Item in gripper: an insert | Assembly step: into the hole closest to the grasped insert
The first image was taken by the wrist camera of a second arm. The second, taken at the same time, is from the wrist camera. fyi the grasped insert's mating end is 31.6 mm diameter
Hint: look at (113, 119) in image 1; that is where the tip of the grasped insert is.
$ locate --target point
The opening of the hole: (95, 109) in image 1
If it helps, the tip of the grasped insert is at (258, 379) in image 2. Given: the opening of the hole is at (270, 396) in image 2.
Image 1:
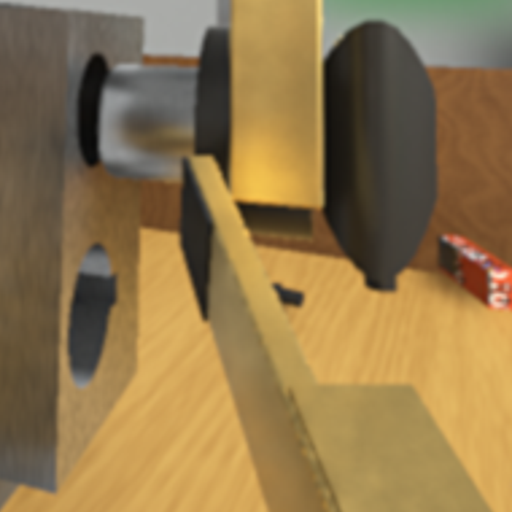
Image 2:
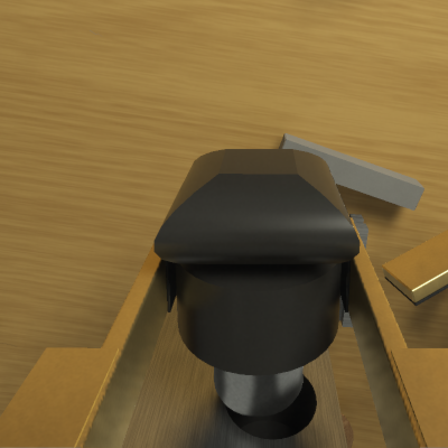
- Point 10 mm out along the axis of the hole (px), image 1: (129, 111)
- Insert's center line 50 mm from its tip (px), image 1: (296, 130)
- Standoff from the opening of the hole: 4 mm
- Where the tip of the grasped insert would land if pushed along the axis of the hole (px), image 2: (258, 388)
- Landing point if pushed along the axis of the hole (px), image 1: (100, 118)
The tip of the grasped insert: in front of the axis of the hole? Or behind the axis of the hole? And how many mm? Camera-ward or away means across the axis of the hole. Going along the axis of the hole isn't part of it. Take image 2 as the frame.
Behind, 3 mm
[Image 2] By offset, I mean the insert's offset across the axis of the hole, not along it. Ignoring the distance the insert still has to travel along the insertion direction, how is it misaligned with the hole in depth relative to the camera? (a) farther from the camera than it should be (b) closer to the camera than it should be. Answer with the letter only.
a
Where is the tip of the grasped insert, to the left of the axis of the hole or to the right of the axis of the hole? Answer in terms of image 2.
Left
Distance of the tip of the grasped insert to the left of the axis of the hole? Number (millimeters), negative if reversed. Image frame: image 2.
5
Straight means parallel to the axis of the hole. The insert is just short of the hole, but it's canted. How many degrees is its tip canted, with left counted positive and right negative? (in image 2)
-2°
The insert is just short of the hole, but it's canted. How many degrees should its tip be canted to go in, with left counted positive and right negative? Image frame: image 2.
+2°
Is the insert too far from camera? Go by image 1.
Yes
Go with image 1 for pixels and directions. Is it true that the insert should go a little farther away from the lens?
No
